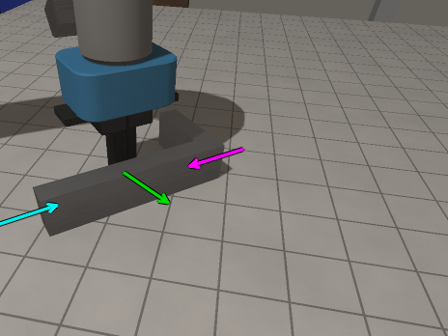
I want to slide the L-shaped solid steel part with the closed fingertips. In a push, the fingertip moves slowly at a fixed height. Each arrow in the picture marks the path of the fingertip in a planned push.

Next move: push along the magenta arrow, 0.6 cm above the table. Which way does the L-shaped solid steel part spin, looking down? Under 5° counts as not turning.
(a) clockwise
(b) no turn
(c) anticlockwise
b
